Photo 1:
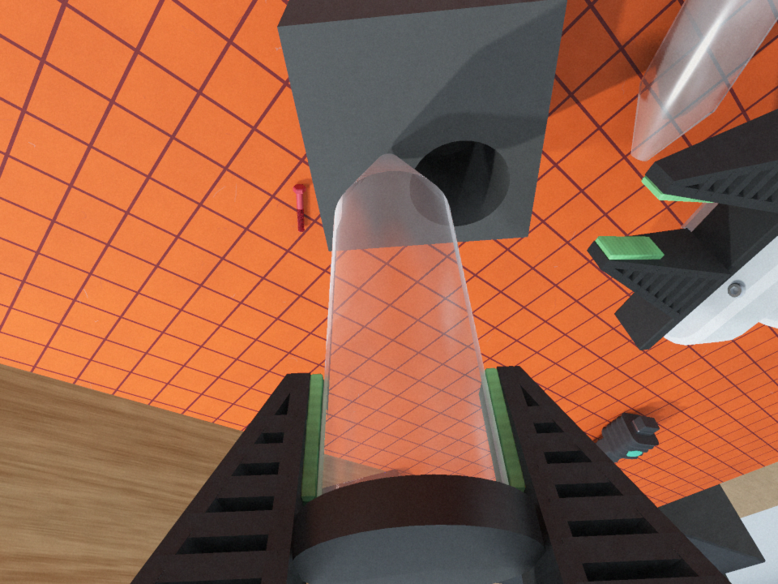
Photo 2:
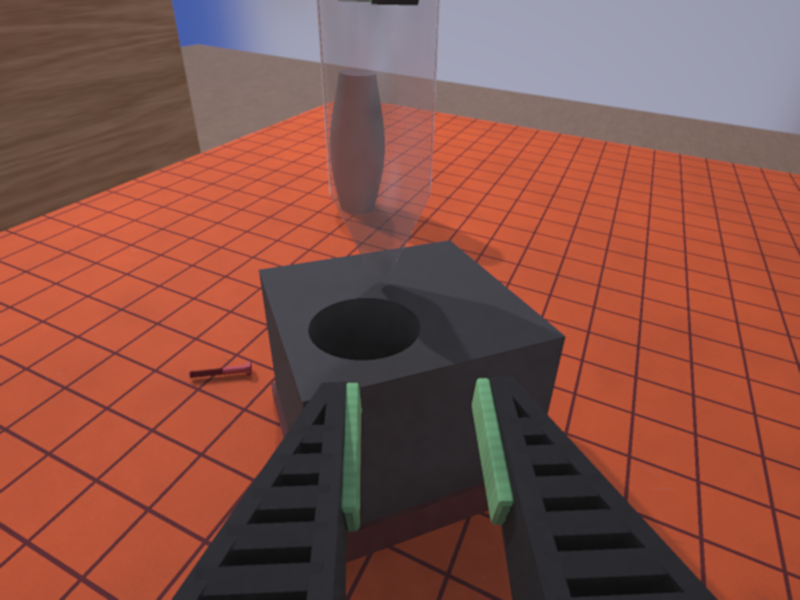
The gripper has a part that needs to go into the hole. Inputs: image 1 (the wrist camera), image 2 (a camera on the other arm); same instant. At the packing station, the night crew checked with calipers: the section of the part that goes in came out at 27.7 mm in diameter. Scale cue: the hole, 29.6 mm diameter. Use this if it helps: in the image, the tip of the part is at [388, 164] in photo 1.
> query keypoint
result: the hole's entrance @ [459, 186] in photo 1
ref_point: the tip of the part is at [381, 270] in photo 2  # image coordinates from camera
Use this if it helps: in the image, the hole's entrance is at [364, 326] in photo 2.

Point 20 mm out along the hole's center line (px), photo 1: [468, 228]
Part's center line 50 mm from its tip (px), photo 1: [398, 299]
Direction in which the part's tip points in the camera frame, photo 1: [-0.04, -0.73, 0.69]
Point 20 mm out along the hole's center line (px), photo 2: [362, 257]
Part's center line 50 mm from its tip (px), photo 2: [379, 91]
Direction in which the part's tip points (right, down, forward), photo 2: [-0.01, 0.85, 0.53]
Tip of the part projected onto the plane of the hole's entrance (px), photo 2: [381, 284]
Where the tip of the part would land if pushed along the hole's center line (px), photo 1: [388, 156]

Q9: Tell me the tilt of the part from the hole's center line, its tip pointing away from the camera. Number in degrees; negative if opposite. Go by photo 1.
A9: -1

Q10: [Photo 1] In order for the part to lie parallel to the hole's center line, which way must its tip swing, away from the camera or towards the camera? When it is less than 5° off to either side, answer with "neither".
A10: neither

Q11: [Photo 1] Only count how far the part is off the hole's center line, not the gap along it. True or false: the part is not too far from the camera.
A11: True

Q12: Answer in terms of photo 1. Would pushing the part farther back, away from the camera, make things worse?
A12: No

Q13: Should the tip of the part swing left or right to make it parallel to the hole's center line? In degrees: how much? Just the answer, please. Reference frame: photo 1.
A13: Right, 1°

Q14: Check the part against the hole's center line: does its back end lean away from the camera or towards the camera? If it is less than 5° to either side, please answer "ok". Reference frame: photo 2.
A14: ok

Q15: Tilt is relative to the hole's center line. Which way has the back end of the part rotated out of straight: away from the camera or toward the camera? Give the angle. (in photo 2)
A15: Toward the camera, 2°
